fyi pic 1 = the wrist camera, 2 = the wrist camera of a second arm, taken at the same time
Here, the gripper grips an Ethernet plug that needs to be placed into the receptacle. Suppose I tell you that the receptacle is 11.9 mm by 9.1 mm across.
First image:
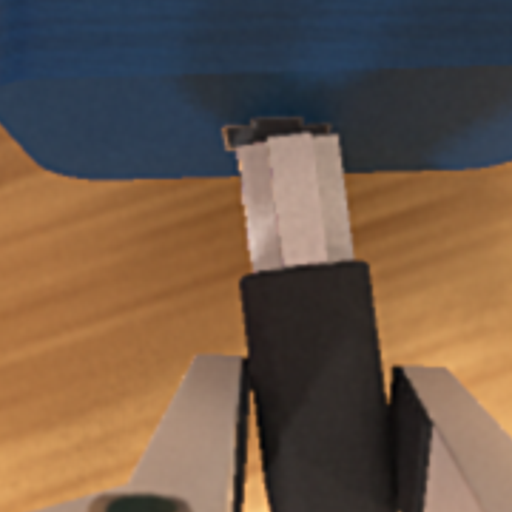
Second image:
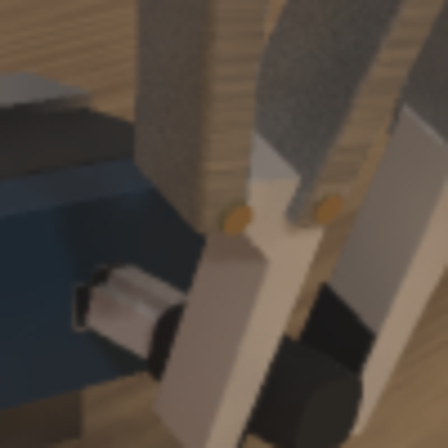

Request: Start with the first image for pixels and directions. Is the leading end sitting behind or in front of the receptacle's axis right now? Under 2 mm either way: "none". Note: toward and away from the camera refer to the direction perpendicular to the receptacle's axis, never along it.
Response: none
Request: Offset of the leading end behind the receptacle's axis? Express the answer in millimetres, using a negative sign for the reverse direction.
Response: -1
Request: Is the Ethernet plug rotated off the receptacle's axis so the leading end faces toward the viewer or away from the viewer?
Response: Toward
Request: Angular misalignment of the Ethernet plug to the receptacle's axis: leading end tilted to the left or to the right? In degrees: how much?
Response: Left, 5 degrees
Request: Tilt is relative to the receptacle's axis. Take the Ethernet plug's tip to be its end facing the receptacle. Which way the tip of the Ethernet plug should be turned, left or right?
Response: It should be turned to the right.
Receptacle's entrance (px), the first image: (276, 137)
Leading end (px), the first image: (286, 144)
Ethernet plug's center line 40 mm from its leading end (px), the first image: (329, 480)
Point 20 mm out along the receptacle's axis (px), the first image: (281, 301)
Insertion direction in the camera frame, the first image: [-0.03, -0.98, 0.18]
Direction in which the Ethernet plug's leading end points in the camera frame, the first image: [-0.13, -0.99, 0.04]
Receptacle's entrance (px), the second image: (104, 301)
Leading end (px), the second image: (114, 299)
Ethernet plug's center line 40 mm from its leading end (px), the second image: (302, 402)
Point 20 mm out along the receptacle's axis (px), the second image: (187, 336)
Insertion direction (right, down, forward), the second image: [-0.64, -0.30, 0.70]
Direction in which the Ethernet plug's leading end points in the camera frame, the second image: [-0.70, -0.41, 0.58]
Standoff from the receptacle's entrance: 1 mm
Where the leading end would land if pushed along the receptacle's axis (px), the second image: (109, 297)
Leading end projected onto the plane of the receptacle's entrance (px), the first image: (285, 135)
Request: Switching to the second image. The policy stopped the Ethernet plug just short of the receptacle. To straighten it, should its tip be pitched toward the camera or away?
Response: Its tip should be pitched away from the camera.
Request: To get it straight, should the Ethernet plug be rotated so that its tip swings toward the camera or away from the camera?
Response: Away from the camera
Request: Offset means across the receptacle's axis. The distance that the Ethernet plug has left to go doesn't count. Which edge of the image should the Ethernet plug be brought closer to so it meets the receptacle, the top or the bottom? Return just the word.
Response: bottom
